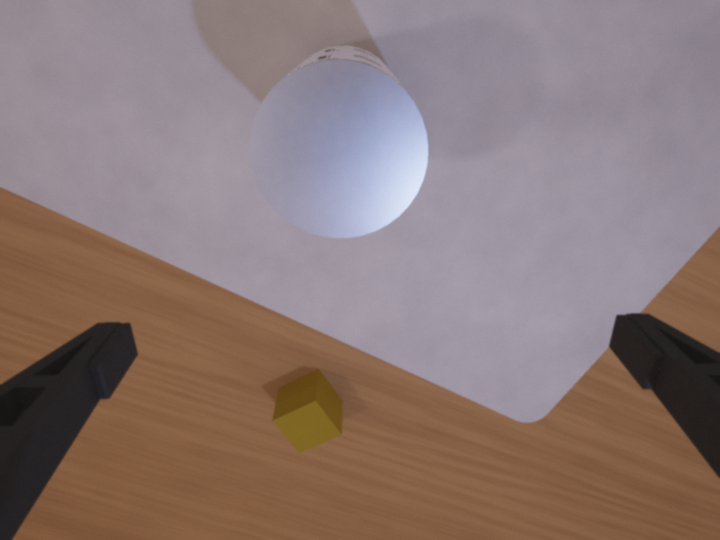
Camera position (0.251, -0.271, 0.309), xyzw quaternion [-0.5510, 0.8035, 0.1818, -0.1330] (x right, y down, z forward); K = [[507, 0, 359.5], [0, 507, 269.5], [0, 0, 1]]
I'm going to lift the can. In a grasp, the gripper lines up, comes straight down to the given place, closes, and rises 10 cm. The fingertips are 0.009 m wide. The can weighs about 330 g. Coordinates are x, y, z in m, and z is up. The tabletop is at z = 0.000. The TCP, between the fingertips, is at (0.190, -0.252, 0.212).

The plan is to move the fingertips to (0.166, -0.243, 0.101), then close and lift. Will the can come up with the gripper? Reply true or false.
false

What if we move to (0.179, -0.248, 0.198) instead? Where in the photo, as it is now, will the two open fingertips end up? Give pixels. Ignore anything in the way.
(167, 343) and (576, 336)

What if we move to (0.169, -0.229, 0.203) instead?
(116, 407) and (521, 400)

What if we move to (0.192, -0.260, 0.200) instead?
(178, 294) and (619, 287)

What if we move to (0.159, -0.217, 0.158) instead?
(154, 352) and (456, 347)

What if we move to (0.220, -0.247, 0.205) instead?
(57, 219) and (552, 211)

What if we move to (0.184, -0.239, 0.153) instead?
(178, 267) and (493, 262)
